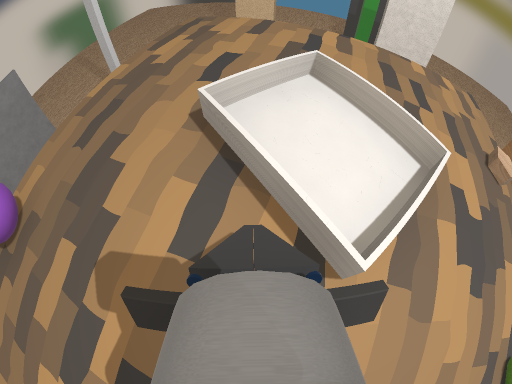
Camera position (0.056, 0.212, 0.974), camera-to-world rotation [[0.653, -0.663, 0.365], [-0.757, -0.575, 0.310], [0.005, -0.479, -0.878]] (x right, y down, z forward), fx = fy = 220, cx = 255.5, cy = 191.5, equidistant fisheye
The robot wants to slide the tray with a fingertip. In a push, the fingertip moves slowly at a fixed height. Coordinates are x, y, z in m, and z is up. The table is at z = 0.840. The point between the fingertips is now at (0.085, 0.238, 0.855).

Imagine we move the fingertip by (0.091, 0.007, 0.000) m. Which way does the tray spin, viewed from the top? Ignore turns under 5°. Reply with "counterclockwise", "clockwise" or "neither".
neither

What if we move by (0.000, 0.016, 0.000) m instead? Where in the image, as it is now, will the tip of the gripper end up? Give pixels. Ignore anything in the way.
(233, 215)
